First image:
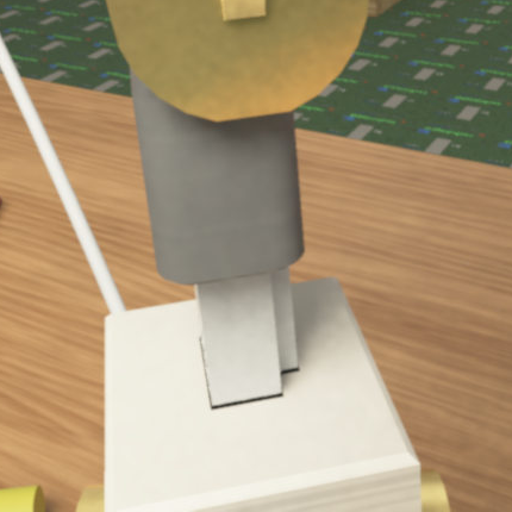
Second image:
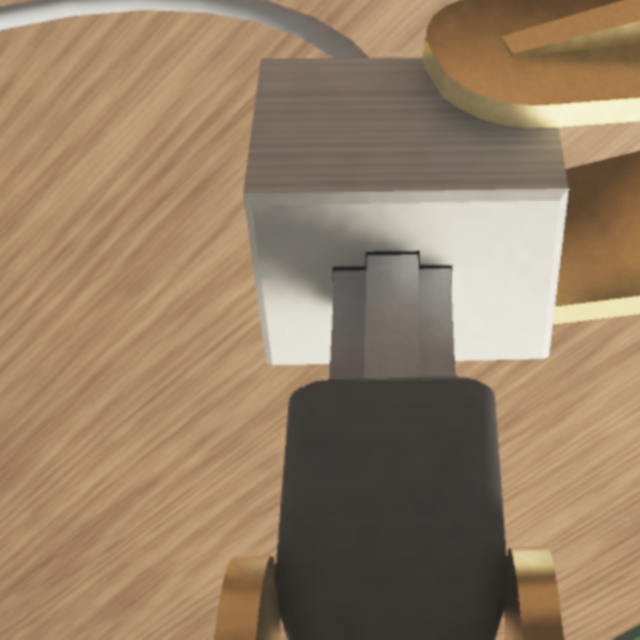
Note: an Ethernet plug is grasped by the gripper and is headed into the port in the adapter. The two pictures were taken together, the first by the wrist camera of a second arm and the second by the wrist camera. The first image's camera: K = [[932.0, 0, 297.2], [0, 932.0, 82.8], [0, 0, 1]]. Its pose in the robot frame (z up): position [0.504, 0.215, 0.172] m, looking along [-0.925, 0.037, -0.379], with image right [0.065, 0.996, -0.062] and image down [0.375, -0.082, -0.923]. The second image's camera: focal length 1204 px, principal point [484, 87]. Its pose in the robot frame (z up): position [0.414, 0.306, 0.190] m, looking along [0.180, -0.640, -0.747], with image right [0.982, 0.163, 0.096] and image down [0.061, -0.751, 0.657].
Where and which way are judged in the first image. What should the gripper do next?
It's lined up and straight, so guide it straight in.
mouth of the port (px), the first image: [239, 365]
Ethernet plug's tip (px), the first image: [239, 363]
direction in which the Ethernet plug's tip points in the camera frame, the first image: [0.07, 0.94, 0.34]
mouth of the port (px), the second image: [393, 287]
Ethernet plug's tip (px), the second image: [393, 289]
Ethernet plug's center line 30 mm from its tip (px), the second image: [392, 573]
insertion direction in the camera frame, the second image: [-0.06, -0.66, 0.75]
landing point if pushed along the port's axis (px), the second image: [393, 287]
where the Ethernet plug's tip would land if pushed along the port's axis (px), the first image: [239, 365]
